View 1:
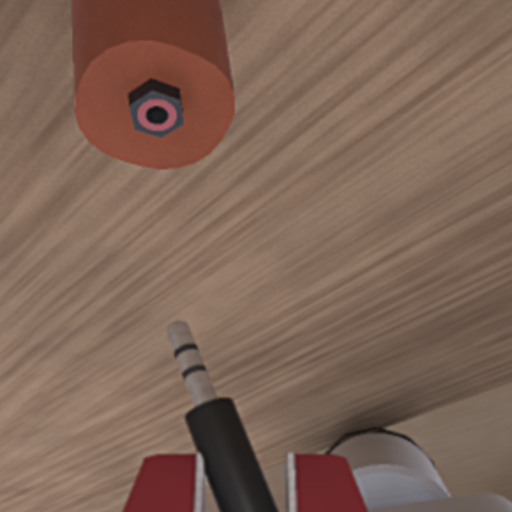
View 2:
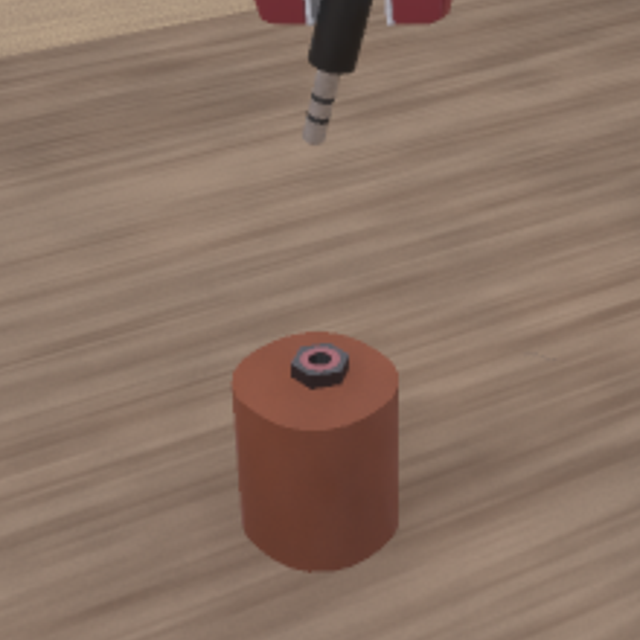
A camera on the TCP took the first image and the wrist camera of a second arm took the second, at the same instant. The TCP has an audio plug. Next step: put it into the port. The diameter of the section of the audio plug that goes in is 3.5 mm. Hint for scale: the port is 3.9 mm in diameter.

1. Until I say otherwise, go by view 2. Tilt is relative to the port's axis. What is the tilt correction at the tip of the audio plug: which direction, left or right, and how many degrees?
Right, 13.3°
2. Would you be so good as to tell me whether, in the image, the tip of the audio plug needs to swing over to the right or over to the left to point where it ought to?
It needs to swing 13.3° over to the right.
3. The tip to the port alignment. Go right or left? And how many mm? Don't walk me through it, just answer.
0.0 mm
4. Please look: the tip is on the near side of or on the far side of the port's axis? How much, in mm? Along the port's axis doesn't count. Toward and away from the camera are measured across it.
0.0 mm
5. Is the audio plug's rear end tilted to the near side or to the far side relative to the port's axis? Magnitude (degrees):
near side, 5.8°
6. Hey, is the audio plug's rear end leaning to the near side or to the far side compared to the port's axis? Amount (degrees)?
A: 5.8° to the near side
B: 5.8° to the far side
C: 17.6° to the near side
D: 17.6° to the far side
A
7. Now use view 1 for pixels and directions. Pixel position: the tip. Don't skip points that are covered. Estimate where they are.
(175, 325)
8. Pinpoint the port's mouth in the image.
(157, 115)
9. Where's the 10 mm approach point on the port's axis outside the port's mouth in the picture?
(161, 161)
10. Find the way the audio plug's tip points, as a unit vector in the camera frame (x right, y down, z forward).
[-0.36, -0.88, 0.32]
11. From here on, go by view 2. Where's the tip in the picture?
(312, 141)
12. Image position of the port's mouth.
(320, 359)
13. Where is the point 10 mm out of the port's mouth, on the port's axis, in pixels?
(318, 308)
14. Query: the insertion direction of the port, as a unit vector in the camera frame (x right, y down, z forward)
[-0.02, 0.86, 0.50]
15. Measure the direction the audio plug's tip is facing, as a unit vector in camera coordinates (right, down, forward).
[-0.26, 0.79, 0.55]
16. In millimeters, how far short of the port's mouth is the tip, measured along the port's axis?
40.2 mm
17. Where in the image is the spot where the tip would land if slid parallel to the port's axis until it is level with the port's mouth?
(320, 359)
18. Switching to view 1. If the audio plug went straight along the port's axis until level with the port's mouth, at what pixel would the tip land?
(157, 115)
